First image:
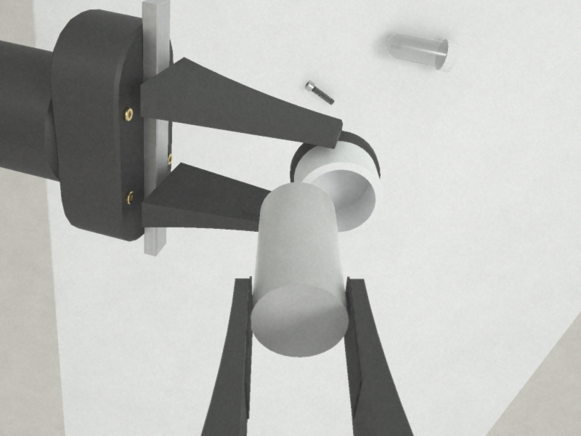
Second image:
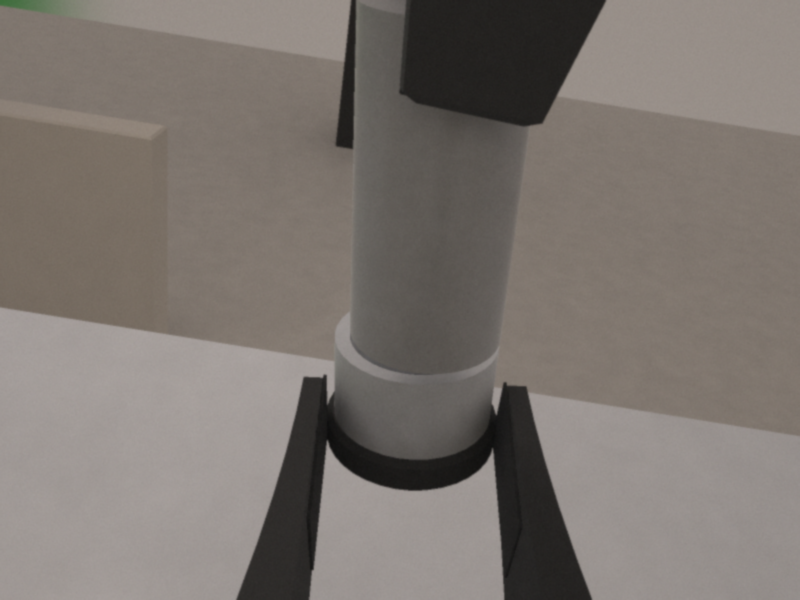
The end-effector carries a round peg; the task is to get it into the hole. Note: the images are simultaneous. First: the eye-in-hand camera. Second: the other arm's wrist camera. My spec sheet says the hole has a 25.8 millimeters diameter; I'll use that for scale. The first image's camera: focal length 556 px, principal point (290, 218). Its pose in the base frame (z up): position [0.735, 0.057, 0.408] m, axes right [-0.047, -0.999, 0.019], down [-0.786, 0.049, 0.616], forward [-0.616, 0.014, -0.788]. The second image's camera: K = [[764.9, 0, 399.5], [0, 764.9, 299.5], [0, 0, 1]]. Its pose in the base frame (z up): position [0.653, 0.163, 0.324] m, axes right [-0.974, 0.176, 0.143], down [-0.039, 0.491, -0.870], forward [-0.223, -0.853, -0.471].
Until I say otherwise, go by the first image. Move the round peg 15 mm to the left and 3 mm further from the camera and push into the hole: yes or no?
No. That move goes the wrong way. Move the round peg 15 mm to the right and 3 mm further from the camera. Then slide it straight in.
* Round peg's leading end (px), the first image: (297, 215)
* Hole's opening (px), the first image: (339, 202)
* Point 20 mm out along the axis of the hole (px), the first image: (344, 233)
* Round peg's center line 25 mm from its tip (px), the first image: (298, 259)
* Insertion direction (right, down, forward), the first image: [-0.01, -0.54, 0.84]
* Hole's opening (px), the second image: (417, 336)
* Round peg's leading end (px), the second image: (425, 329)
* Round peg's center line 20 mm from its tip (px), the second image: (433, 220)
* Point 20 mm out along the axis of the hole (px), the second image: (423, 241)
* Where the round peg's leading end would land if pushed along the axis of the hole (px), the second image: (421, 382)
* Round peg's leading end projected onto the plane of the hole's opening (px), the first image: (297, 198)
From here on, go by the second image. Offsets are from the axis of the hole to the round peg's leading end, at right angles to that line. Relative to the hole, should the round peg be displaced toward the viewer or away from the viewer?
Away from the viewer
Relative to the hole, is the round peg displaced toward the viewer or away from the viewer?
Toward the viewer
